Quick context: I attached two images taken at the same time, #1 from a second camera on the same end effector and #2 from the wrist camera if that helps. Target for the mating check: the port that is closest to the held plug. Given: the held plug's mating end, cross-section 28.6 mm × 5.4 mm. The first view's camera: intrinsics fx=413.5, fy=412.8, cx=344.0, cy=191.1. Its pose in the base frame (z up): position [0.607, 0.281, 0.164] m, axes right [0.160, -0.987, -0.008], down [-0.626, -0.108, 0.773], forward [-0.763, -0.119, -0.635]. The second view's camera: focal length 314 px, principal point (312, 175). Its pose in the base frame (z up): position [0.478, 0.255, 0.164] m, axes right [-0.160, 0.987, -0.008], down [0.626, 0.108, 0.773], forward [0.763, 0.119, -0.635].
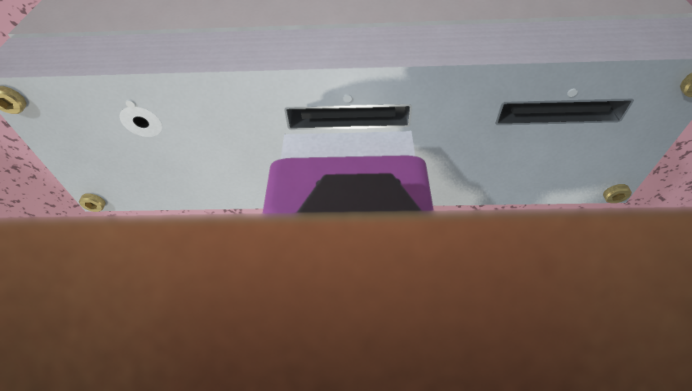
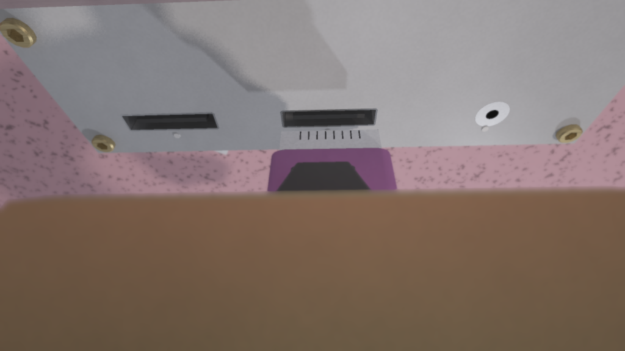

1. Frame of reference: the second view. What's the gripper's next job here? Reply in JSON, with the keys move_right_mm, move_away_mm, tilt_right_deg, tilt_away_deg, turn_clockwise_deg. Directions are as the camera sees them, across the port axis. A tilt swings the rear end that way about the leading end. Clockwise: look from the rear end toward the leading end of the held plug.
{"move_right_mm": -0.1, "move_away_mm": -0.1, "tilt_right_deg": 0, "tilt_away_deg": 0, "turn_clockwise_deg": 0}
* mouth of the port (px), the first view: (348, 117)
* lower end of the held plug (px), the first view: (347, 140)
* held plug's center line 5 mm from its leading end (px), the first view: (347, 156)
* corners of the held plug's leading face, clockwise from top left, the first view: (284, 133), (411, 130), (409, 147), (287, 150)
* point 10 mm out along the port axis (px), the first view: (348, 146)
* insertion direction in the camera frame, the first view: [0.01, -0.77, 0.63]
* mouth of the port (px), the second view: (328, 118)
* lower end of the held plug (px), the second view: (329, 136)
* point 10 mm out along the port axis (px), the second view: (329, 140)
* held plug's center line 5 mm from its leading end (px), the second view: (329, 148)
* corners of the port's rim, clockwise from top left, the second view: (281, 111), (376, 109), (373, 124), (283, 126)
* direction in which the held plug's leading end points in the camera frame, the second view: [0.01, -0.77, 0.63]
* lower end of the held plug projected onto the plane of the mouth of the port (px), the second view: (328, 118)
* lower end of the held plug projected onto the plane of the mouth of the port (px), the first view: (347, 117)
